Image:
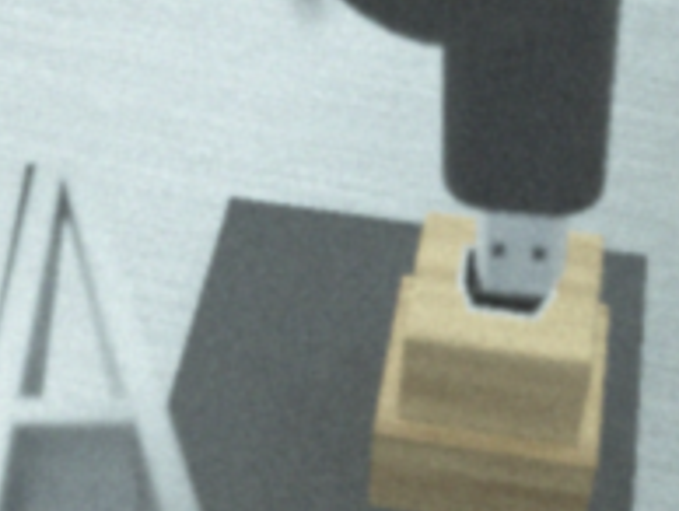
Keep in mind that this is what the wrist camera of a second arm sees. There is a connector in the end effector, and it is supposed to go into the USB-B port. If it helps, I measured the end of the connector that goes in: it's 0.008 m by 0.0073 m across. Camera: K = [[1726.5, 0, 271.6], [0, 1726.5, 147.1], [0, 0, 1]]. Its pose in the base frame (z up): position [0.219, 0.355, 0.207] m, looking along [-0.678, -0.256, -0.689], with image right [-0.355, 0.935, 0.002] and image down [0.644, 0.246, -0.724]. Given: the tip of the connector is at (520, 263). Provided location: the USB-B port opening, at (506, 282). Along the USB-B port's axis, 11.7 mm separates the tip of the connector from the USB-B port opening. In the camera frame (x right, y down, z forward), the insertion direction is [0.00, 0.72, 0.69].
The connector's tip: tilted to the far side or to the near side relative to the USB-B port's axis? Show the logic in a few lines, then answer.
If it were straight, the connector would be seen about 43° from end-on
It's seen about 41° from end-on
Its top leans 43 - 41 = 2° to the near side, so its tip points to the far side
Answer: Far side

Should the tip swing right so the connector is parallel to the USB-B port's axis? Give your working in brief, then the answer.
Tip at (520, 263)
20 mm back along its center line: (527, 104)
If it were straight, that would be at (545, 99)
The difference has a component of 17.1 px left
At about 12.26 px/mm, that's 17.1 / 12.26 = 1.4 mm
Its top leans asin(1.4 / 20) = 4° that way, so its tip points right
Answer: No

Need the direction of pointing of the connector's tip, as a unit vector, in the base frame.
[-0.05, 0.06, -1.00]

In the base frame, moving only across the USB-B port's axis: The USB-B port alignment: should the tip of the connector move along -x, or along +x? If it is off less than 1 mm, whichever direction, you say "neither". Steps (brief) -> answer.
Move right ≈ -1.0 mm, along [-0.16, 0.99, 0.00]
Move to the far side ≈ 8.1 mm, along [-0.99, -0.16, 0.00]
x: -1.0 × -0.16 + 8.1 × -0.99 = -7.9 mm
Answer: -x

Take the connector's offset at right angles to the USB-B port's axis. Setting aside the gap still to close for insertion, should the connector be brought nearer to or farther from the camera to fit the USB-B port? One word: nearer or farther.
farther

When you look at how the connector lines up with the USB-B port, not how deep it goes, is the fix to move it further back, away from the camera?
Yes

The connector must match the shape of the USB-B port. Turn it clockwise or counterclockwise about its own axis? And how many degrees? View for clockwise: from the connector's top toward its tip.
0°

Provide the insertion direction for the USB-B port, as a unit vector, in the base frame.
[0.00, 0.00, -1.00]

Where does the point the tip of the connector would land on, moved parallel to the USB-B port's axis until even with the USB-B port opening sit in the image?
(508, 346)

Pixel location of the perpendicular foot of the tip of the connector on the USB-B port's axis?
(518, 199)

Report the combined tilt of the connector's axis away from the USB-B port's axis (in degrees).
5
